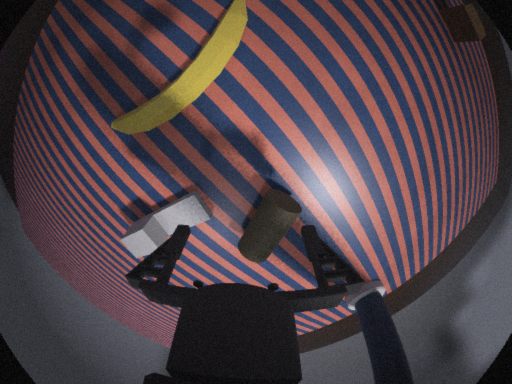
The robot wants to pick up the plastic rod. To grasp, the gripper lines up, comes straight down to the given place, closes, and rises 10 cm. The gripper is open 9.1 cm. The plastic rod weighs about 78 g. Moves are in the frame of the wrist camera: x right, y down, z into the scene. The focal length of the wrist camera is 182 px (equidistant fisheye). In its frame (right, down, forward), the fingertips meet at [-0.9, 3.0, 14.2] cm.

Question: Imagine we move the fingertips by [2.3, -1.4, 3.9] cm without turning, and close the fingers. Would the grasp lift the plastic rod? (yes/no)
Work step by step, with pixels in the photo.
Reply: Open fingertips: [225, 208] and [314, 207]
Their height above the table: 1.8 cm
Way in: clear.
The fingers overlap it by 2.1 cm from their tips.
Width at the pads: 4.3 cm
Once gripped, the pads press on it about 20° from head-on.
Weight: about 78 g
Center of mass: [267, 227], 2.5 cm horizontally from the middle of where it's gripped
The pads can hold that.
Answer: yes
